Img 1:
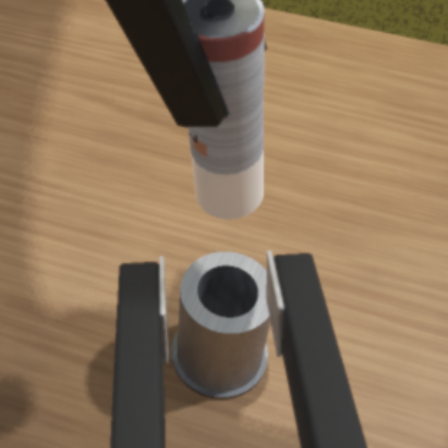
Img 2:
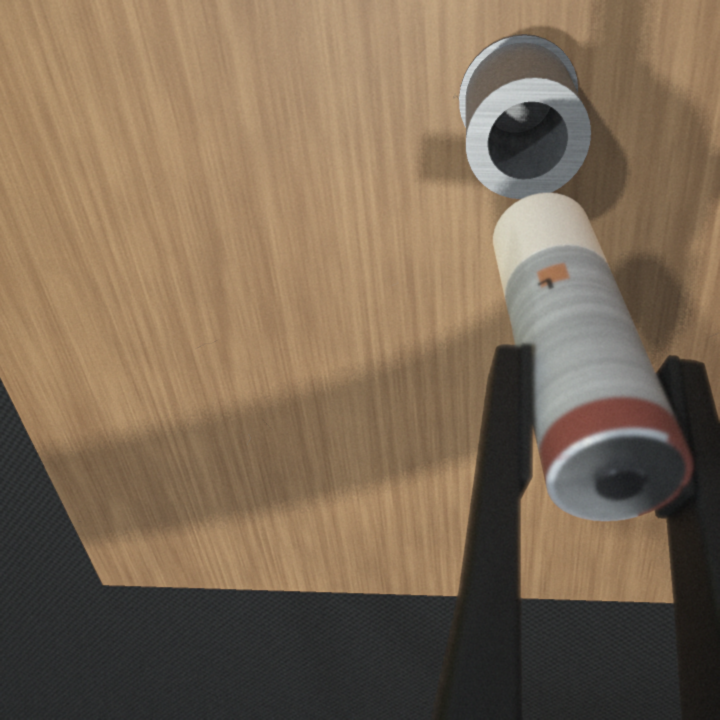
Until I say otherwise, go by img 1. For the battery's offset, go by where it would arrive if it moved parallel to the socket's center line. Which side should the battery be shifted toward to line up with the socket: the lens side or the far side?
the lens side

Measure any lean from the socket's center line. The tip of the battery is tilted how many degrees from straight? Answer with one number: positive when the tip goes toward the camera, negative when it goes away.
-4°

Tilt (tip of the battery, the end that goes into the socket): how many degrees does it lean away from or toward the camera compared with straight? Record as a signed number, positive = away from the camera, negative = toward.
4°

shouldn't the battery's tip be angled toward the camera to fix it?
yes

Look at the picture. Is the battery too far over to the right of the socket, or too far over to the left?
left

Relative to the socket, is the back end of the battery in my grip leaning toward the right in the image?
No
